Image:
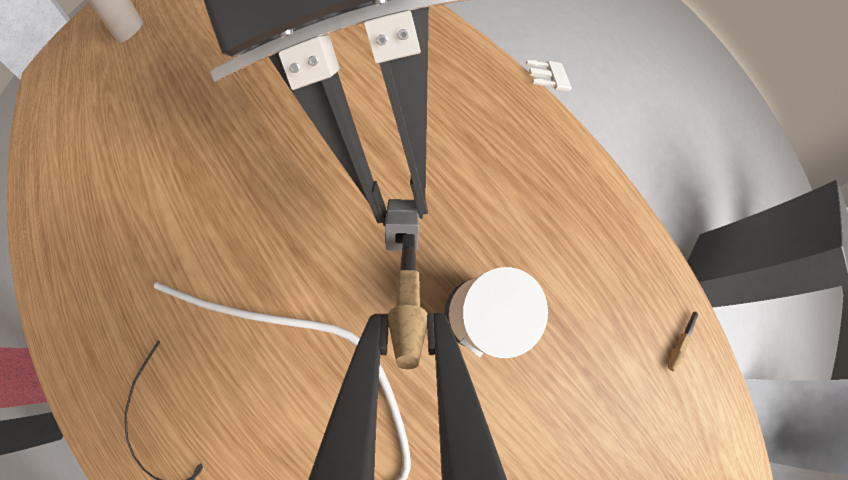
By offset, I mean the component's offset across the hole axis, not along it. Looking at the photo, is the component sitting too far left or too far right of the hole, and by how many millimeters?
Too far right, 3 mm

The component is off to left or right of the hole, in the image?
Right

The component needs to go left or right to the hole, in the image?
Left

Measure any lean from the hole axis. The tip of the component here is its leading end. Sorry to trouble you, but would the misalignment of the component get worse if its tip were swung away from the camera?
Yes
